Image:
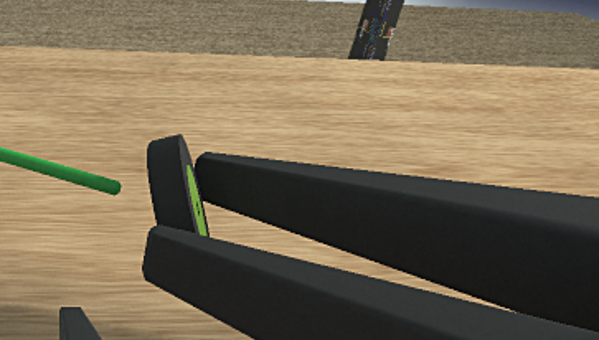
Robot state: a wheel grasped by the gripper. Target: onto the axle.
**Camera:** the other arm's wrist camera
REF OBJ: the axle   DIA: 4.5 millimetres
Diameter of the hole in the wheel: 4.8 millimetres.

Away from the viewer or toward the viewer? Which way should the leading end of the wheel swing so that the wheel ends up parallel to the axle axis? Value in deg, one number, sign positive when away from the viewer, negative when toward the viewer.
1

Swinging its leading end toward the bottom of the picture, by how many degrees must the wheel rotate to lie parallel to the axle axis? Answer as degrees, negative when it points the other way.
-28

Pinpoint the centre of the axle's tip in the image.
(119, 189)

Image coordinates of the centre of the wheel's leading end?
(166, 215)

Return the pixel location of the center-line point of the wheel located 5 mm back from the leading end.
(183, 211)

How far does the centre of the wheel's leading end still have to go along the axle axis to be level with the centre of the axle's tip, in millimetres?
15.1 mm

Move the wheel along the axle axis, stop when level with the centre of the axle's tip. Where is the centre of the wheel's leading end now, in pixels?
(117, 200)

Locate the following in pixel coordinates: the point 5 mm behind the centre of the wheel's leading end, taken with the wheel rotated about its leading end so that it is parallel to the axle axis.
(182, 220)
